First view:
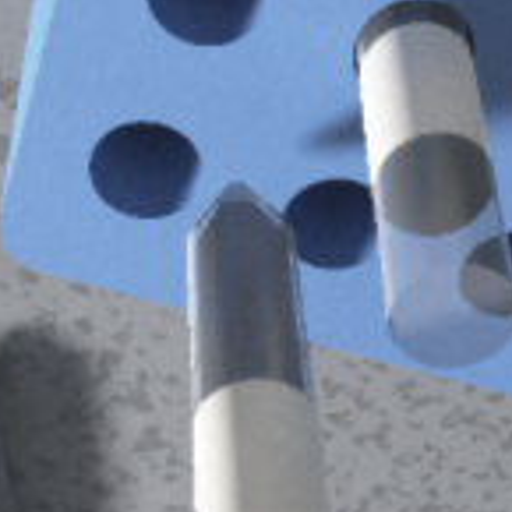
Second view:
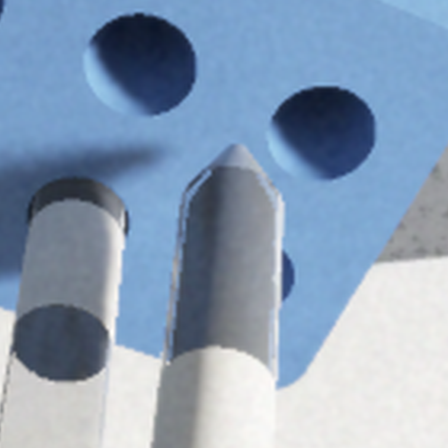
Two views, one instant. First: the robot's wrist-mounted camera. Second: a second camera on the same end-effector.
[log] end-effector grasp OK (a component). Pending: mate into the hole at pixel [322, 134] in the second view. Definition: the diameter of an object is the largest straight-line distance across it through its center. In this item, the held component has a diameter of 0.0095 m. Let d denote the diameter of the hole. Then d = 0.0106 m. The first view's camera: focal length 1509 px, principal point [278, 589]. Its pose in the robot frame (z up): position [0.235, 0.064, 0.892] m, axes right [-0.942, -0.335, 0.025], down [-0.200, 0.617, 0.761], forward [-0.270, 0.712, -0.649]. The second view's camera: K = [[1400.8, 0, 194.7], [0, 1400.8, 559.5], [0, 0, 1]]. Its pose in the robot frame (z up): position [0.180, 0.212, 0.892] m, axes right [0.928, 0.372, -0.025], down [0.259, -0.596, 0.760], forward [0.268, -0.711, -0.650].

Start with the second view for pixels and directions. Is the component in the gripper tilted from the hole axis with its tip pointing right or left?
Right
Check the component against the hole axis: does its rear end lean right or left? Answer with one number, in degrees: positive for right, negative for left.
-3
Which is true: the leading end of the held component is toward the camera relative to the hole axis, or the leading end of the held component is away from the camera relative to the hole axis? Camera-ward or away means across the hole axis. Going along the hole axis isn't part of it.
Toward
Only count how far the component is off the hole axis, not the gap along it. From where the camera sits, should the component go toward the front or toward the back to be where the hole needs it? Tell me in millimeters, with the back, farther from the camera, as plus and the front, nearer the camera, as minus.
+0.7 mm
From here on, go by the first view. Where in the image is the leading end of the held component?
[236, 192]
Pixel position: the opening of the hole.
[146, 171]
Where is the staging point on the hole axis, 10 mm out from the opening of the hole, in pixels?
[142, 237]
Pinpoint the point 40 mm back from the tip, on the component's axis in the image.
[262, 498]
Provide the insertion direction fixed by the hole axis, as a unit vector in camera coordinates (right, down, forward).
[-0.02, -0.76, 0.65]
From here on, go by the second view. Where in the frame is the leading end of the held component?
[236, 154]
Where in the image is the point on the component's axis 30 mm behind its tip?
[218, 372]
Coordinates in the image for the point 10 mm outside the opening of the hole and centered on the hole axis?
[325, 195]
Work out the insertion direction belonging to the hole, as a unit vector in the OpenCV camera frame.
[0.02, -0.76, 0.65]
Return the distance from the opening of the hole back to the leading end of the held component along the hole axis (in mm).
3.7 mm
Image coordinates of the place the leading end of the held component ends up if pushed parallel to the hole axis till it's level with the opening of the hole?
[236, 132]
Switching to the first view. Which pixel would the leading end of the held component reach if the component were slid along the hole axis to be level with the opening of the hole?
[236, 168]
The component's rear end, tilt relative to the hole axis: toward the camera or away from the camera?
Toward
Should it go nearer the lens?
No
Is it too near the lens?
Yes
